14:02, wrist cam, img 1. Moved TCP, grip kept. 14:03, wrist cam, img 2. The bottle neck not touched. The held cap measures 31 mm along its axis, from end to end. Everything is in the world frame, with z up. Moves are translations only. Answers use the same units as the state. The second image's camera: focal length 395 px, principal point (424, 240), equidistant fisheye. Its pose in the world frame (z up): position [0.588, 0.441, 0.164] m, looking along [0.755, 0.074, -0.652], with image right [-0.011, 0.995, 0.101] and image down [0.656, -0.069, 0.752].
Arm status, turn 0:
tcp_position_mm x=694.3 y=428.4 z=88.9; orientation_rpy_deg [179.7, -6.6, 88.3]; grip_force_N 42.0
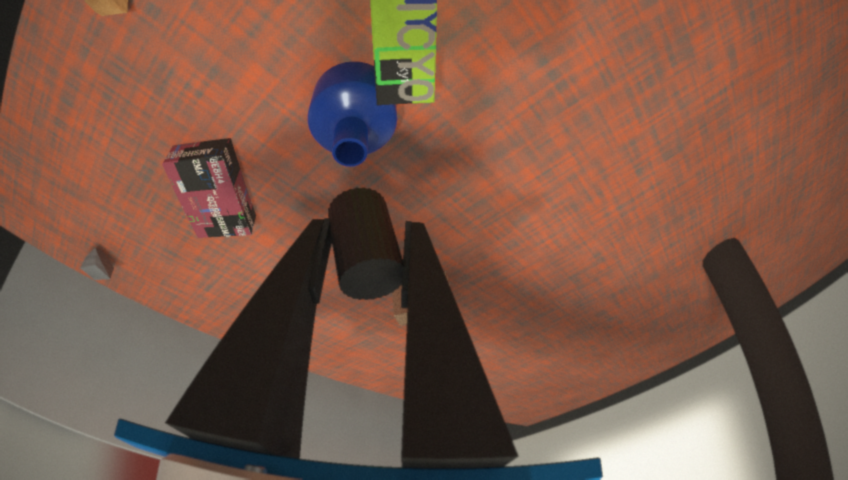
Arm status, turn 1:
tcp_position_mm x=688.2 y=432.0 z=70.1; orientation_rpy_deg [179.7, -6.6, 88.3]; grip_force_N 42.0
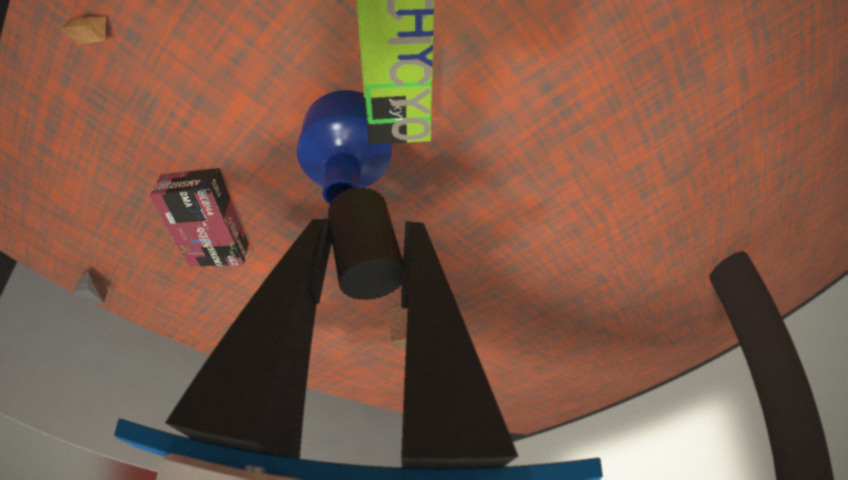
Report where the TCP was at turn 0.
x=694.3 y=428.4 z=88.9
